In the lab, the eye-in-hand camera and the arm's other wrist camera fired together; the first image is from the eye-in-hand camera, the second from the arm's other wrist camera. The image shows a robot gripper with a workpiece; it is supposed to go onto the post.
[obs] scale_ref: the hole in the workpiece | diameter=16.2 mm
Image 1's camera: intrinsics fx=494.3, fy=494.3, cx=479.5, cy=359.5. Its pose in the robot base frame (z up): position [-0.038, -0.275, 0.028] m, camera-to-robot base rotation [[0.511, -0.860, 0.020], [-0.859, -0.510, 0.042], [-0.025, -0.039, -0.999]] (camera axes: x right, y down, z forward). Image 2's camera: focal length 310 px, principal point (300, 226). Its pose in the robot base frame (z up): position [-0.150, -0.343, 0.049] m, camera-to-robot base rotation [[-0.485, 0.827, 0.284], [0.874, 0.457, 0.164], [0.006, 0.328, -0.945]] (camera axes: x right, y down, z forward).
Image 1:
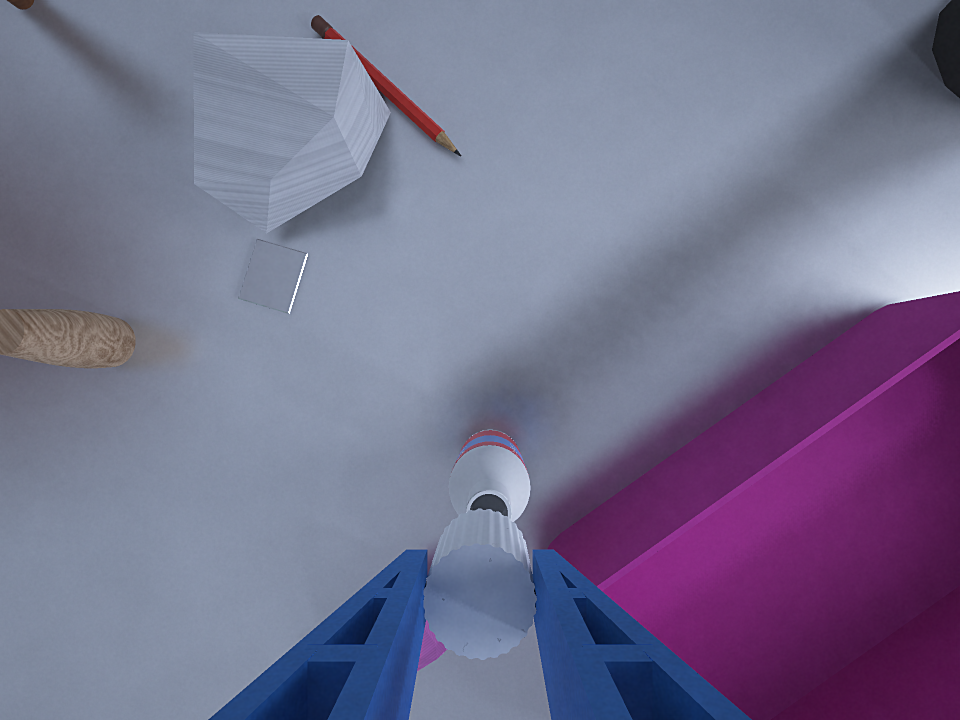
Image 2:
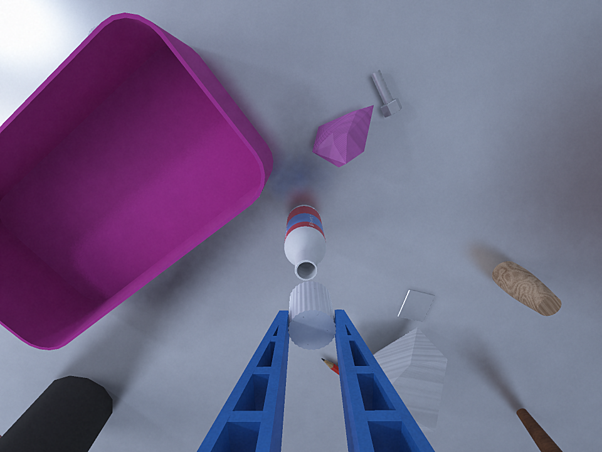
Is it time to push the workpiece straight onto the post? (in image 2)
Not yet. Shift the workpiece 1 mm to the left. Then guide it straight on.
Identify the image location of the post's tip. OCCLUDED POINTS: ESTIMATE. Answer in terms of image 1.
(488, 513)
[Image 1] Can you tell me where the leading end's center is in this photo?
(482, 553)
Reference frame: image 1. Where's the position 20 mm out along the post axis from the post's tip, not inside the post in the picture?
(488, 533)
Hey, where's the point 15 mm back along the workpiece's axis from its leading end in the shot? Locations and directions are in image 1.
(480, 579)
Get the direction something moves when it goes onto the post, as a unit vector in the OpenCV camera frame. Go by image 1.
[0.03, 0.04, 1.00]
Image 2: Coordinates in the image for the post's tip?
(306, 270)
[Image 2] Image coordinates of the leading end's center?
(310, 299)
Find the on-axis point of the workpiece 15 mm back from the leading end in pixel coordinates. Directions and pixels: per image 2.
(311, 316)
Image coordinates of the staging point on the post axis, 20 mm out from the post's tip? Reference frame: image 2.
(307, 286)
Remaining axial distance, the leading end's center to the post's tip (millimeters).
34 mm
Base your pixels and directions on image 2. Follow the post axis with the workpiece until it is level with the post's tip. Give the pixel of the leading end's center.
(308, 269)
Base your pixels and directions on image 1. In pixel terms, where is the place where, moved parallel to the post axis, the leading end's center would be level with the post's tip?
(484, 515)
